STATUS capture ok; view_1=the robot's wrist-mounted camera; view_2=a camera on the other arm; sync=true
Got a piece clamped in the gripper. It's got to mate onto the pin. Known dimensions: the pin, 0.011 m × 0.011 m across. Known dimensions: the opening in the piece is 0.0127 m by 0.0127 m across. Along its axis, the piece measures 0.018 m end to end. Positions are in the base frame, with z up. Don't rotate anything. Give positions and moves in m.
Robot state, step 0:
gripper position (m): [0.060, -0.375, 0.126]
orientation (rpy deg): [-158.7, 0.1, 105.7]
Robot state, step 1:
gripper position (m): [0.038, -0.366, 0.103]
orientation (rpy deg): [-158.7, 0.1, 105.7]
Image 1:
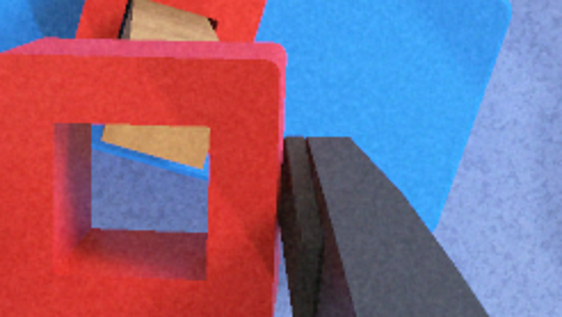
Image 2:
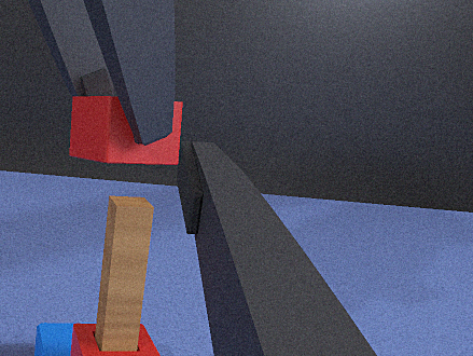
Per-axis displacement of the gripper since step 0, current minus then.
[-0.022, 0.009, -0.023]

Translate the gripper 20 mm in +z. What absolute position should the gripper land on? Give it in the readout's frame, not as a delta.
[0.038, -0.366, 0.123]
